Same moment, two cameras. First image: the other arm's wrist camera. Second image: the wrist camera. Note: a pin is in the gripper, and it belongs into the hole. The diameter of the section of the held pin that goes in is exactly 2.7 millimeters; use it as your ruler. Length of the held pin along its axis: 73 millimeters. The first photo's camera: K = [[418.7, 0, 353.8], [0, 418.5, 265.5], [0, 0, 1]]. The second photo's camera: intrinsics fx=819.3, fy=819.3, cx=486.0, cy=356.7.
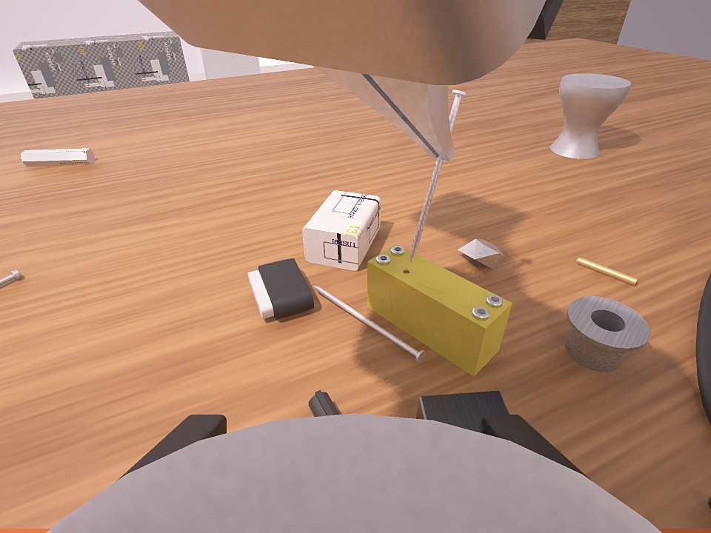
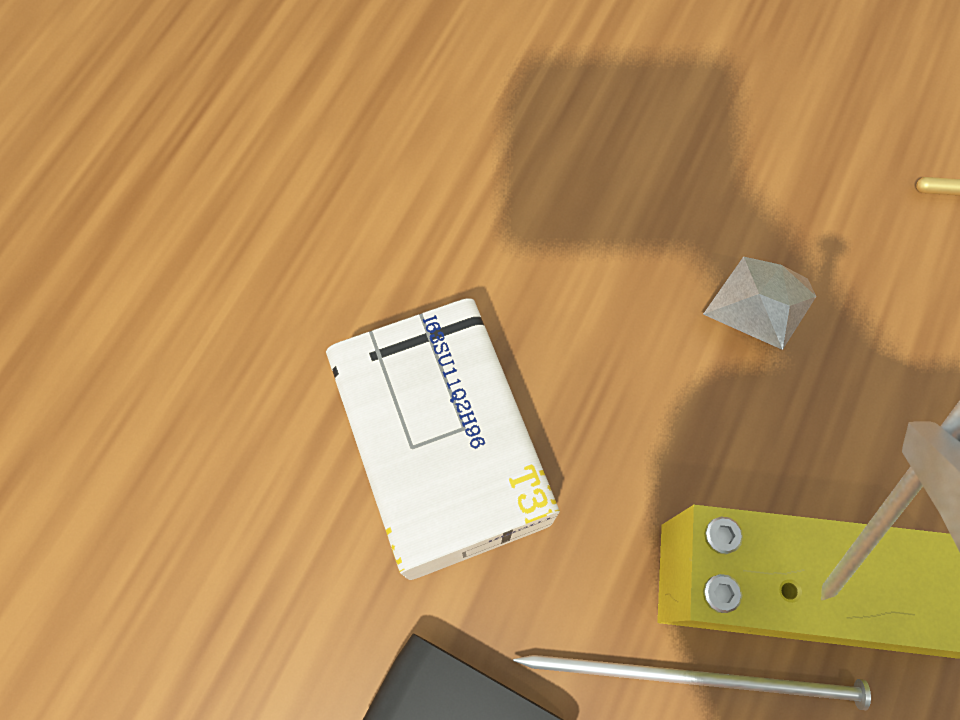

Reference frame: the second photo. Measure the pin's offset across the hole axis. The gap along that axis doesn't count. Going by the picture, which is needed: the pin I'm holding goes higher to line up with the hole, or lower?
higher
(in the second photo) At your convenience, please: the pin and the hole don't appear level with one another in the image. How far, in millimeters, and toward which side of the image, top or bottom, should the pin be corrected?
Toward the top, 2 mm
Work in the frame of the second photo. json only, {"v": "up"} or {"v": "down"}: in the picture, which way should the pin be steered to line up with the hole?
{"v": "up"}
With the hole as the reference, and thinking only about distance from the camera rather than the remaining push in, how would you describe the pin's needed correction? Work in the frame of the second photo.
Closer to the camera
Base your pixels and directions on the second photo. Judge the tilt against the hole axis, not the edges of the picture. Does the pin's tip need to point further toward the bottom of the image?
No
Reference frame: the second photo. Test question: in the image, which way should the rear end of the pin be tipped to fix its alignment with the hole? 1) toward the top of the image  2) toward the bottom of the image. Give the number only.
2
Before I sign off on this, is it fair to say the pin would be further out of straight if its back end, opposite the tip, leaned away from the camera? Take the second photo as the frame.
Yes
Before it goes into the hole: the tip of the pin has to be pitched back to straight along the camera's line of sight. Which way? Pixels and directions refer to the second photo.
Away from the lens
